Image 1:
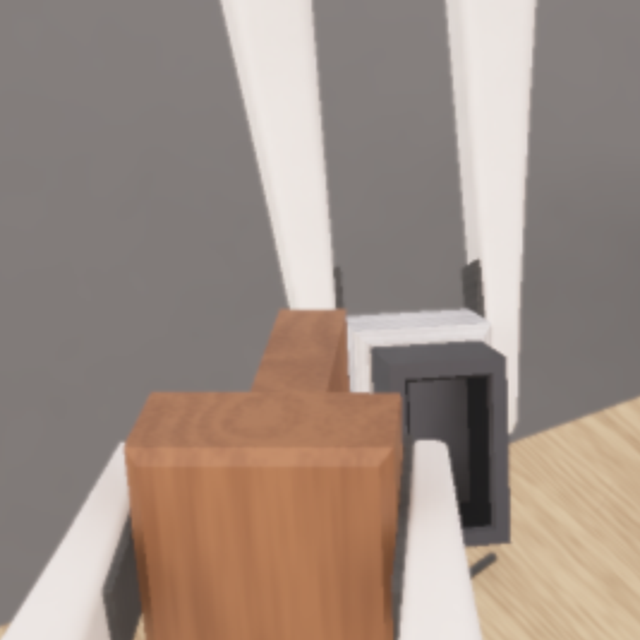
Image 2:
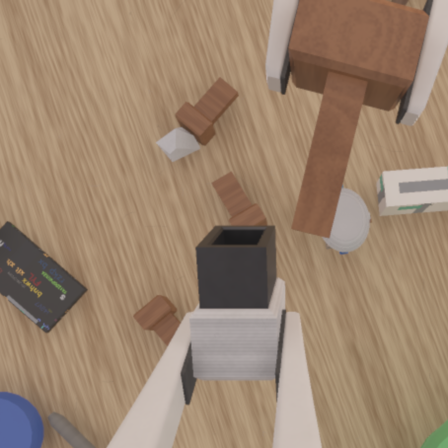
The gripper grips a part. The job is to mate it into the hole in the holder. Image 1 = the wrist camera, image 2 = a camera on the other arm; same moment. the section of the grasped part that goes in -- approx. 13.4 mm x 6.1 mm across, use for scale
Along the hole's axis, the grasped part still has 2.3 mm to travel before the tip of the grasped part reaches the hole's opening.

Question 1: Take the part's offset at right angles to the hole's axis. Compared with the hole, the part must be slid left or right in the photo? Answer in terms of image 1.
Right
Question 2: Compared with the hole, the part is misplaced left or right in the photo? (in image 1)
Left
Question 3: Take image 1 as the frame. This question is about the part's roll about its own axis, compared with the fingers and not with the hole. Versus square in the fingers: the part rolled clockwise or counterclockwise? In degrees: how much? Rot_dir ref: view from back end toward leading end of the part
0.0 degrees
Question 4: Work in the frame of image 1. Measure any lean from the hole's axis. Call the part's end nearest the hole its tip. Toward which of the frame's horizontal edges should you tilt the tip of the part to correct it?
Toward the bottom edge
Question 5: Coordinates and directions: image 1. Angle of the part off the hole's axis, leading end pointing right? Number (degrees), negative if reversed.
13.5
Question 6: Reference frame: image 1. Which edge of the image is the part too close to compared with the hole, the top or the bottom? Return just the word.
top
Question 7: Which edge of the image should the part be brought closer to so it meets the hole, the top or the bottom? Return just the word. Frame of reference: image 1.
bottom
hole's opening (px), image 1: (451, 456)
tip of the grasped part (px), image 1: (316, 376)
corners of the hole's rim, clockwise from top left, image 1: (409, 383), (488, 377), (492, 526), (414, 534)
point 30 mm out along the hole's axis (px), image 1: (534, 544)
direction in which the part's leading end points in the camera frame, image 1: [-0.01, -0.42, 0.91]
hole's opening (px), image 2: (238, 235)
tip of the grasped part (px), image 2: (310, 233)
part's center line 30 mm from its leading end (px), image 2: (354, 50)
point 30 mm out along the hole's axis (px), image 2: (230, 56)
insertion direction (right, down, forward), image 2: [0.00, 0.95, 0.30]
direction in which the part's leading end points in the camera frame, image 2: [-0.24, 0.97, 0.09]
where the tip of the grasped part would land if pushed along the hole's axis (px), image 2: (310, 247)
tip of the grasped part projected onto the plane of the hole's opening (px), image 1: (313, 372)
